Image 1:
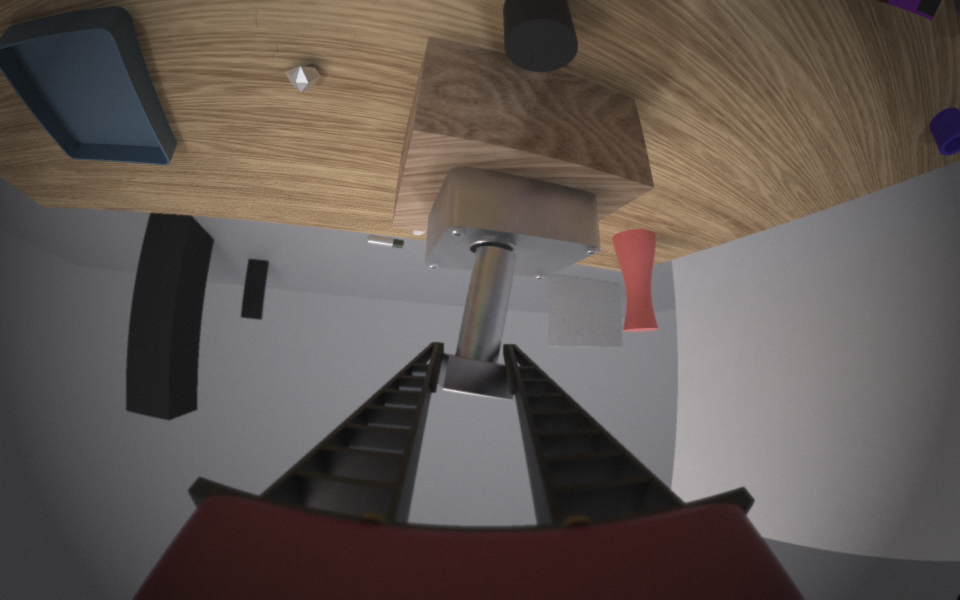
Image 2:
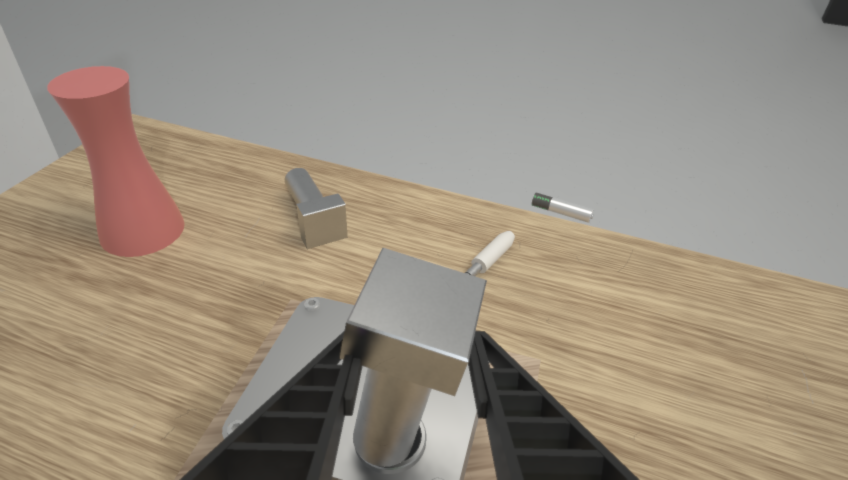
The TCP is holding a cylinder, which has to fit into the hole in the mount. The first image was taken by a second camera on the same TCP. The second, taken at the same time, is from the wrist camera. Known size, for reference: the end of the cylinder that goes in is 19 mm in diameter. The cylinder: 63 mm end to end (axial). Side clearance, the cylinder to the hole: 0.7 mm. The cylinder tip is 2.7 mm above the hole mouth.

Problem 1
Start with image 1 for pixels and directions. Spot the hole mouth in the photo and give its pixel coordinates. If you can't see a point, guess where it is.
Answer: (491, 249)

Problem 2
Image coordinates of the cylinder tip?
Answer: (496, 253)

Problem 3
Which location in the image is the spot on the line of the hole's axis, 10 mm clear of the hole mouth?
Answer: (491, 270)

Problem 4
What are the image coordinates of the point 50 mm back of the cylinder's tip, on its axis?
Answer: (475, 361)

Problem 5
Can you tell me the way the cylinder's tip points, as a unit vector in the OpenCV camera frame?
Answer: [0.19, -0.96, 0.18]

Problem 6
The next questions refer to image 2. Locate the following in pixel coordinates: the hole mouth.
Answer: (390, 435)

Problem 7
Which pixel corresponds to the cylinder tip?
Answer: (382, 438)

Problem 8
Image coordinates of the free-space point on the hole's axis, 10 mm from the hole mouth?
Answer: (390, 417)

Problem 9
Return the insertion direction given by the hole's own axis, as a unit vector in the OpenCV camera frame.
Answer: [-0.03, 0.76, 0.64]

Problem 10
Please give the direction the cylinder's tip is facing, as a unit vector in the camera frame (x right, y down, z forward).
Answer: [-0.20, 0.76, 0.62]

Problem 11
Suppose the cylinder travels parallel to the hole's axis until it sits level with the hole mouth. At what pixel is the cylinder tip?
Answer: (382, 443)

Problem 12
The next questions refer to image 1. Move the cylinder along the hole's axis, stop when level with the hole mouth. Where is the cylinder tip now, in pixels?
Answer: (496, 247)

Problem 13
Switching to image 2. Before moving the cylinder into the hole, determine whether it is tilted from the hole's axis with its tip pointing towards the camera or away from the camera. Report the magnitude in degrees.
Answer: towards, 1°

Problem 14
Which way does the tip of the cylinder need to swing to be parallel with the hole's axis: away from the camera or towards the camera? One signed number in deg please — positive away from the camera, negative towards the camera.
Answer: 1

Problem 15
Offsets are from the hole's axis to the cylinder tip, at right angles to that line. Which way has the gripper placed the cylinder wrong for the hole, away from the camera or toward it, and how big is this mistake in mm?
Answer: Toward the camera, 2.7 mm.

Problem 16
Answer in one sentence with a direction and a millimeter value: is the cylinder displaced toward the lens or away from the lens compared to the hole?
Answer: It is displaced 2.7 mm toward the lens.

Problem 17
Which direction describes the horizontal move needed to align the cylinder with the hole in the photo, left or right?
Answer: Right

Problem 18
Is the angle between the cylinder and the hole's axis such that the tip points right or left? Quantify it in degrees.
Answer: left, 10°
